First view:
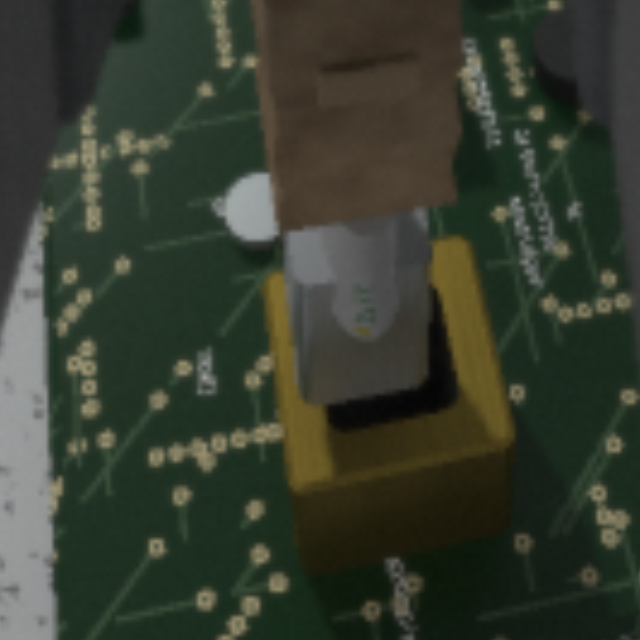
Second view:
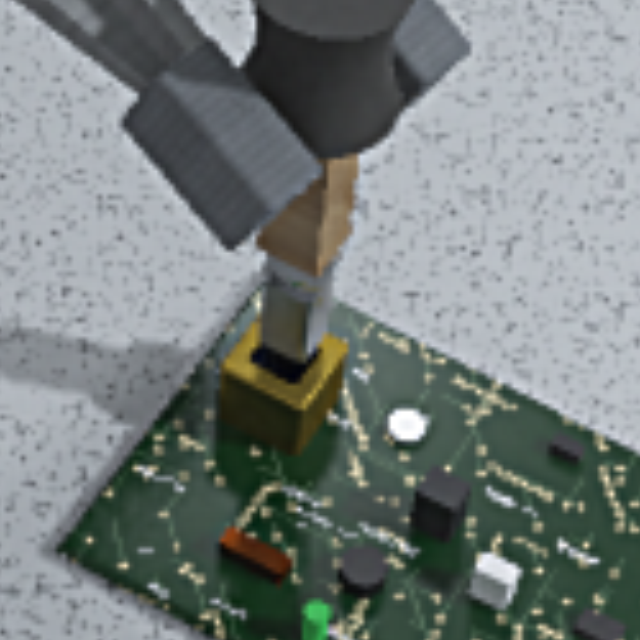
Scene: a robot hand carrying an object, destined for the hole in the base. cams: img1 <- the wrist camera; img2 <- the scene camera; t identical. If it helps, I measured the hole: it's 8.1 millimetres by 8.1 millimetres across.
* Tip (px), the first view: (355, 336)
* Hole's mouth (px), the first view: (384, 354)
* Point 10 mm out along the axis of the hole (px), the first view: (379, 271)
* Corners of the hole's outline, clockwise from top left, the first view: (308, 304), (436, 277), (463, 406), (328, 436)
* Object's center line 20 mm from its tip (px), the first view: (353, 150)
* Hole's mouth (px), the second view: (285, 354)
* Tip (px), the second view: (293, 334)
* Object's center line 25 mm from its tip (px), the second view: (304, 223)
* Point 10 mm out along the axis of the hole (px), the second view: (290, 310)
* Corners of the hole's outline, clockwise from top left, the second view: (274, 322), (324, 347), (295, 387), (245, 360)
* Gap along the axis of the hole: 2.8 mm
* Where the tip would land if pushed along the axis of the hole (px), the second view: (291, 346)
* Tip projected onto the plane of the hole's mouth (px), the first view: (357, 358)
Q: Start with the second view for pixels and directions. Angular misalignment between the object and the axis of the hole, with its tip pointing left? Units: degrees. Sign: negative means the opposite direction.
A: -0.8
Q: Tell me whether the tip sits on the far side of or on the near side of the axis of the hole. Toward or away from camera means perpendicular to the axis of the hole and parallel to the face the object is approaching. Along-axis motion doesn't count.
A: Far side
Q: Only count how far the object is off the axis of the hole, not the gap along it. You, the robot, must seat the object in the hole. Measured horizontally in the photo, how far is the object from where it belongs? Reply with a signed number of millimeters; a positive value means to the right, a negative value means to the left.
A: +0.8 mm
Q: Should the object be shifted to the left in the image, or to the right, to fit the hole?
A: It should be shifted to the left.
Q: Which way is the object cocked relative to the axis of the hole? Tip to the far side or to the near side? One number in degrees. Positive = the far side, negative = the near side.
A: 1.8
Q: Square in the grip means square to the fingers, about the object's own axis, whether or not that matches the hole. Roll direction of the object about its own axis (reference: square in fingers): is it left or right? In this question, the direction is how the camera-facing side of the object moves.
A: Right
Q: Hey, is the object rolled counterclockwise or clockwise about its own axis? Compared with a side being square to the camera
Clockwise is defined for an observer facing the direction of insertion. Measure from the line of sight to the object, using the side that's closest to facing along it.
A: Clockwise
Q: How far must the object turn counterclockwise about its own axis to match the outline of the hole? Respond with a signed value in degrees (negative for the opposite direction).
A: 0.5
